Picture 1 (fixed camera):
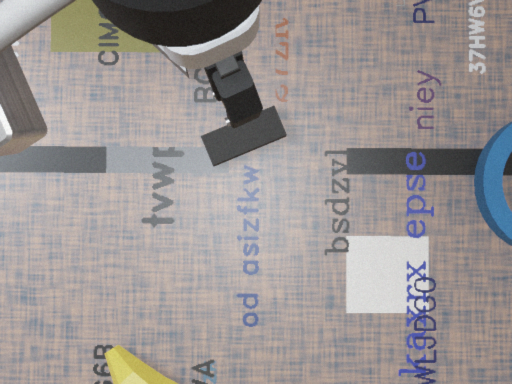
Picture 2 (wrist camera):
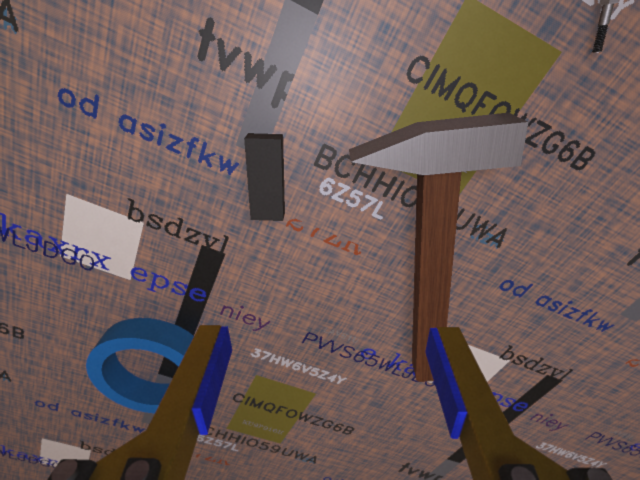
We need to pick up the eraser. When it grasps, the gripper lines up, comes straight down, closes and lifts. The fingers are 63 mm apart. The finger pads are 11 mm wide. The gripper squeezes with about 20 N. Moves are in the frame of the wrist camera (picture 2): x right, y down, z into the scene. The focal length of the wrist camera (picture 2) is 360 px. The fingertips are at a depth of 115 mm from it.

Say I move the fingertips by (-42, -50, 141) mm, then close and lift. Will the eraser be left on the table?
No

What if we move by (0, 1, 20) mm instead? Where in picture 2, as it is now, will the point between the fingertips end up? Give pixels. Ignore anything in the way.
(327, 326)

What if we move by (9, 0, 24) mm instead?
(350, 321)
